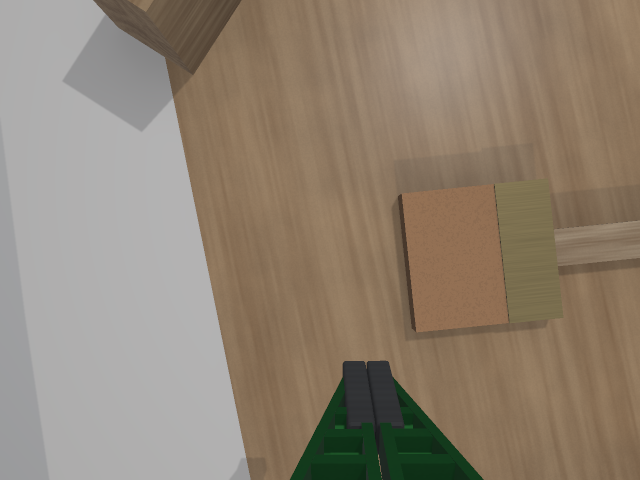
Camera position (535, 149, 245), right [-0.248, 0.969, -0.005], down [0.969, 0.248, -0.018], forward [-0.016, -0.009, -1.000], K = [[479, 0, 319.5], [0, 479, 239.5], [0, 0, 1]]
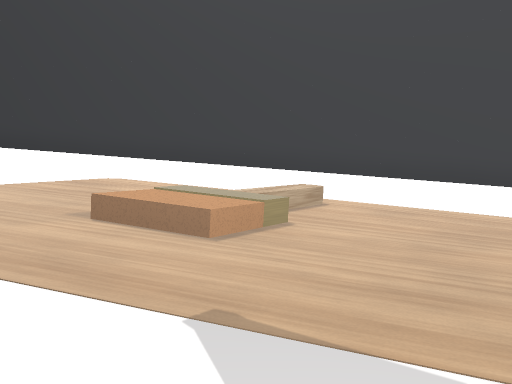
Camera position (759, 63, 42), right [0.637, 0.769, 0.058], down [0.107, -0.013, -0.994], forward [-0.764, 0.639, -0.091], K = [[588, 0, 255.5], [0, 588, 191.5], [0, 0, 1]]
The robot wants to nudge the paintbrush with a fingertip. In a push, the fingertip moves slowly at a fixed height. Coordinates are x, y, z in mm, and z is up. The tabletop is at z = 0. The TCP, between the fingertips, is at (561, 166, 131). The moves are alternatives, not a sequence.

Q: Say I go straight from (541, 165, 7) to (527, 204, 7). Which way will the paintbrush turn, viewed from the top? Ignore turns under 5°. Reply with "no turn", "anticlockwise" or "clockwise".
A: no turn

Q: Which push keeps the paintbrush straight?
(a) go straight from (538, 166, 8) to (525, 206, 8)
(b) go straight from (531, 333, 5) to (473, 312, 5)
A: (a)

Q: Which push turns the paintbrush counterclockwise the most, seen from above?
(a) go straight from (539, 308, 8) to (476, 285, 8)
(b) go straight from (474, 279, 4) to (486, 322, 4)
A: (a)

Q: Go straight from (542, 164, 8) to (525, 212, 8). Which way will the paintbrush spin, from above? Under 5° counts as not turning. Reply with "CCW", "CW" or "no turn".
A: no turn
